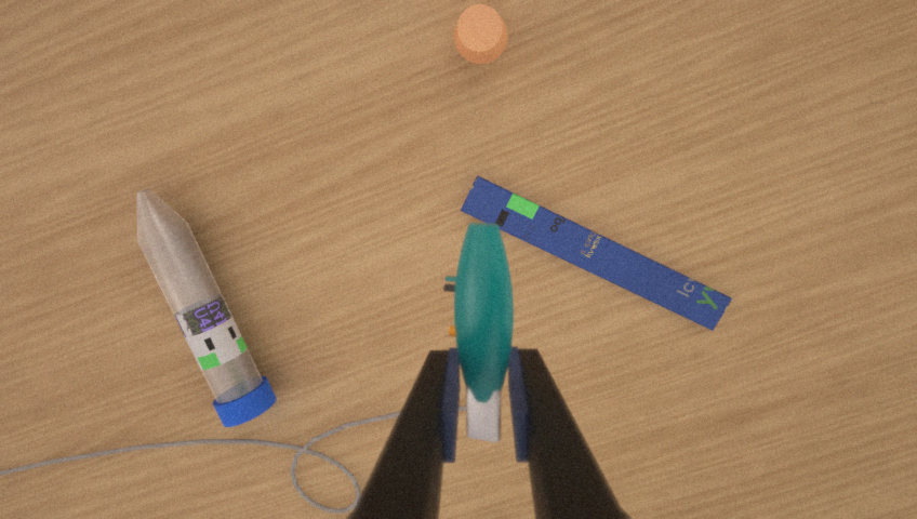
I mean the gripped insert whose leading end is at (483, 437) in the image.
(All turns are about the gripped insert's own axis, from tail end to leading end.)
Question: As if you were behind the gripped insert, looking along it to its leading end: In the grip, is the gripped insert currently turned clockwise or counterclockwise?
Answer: Clockwise
